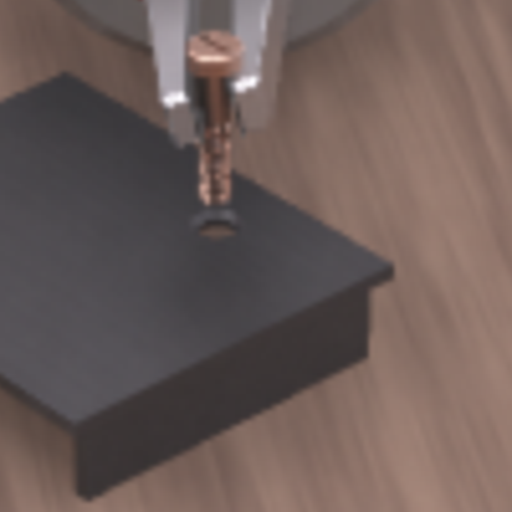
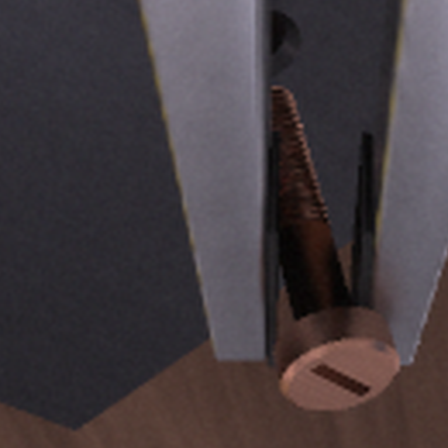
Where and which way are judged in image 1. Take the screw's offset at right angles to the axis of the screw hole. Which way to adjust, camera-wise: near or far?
Far.
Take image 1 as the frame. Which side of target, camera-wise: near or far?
Near.
